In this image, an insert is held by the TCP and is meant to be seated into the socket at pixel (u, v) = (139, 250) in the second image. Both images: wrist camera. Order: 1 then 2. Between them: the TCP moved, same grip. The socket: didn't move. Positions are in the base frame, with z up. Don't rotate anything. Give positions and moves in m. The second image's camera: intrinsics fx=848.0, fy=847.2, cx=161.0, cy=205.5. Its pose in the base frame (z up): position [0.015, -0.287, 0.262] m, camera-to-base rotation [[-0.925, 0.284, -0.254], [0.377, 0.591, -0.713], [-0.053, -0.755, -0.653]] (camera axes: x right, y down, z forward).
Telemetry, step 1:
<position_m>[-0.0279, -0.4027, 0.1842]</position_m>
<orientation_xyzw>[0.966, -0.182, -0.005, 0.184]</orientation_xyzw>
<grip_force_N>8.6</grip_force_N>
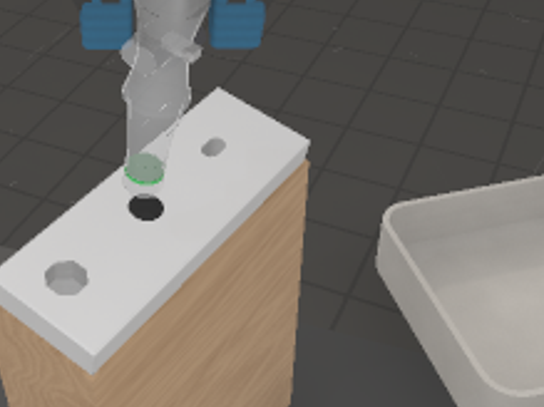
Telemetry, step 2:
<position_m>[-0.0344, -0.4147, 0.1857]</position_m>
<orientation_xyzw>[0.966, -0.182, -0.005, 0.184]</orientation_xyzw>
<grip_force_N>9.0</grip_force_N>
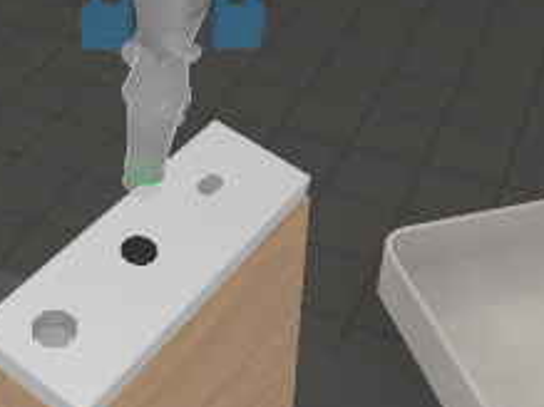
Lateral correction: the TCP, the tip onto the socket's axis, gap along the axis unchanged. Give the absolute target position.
[-0.0348, -0.4123, 0.1852]
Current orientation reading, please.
[0.966, -0.182, -0.005, 0.184]
